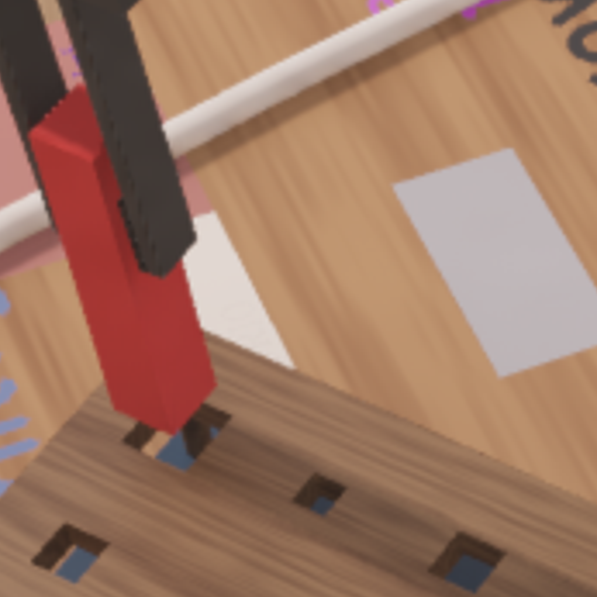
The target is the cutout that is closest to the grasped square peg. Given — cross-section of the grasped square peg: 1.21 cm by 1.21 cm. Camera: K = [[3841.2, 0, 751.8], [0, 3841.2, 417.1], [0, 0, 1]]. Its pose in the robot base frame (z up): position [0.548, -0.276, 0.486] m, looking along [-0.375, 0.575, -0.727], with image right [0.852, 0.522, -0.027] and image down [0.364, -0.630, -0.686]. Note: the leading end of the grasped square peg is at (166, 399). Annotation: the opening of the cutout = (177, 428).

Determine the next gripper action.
It's lined up and straight, so guide it straight in.
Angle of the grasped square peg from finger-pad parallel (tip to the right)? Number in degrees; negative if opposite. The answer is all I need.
0
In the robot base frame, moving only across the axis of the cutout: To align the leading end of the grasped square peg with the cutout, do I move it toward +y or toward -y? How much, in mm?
+y, 0.4 mm
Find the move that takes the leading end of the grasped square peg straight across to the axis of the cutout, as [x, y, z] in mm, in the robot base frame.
[0.0, 0.4, 0.0]
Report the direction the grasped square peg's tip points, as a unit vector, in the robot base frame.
[0.00, 0.08, -1.00]
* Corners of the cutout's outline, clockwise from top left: (168, 386), (233, 415), (185, 471), (120, 442)
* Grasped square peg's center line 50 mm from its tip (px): (104, 189)
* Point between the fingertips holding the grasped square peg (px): (126, 237)
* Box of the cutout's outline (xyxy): [120, 386, 233, 471]
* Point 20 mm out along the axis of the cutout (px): (153, 350)
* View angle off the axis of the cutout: 41 degrees
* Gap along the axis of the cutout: 7.9 mm
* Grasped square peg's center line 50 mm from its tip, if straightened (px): (103, 191)
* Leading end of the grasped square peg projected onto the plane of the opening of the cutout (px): (175, 430)
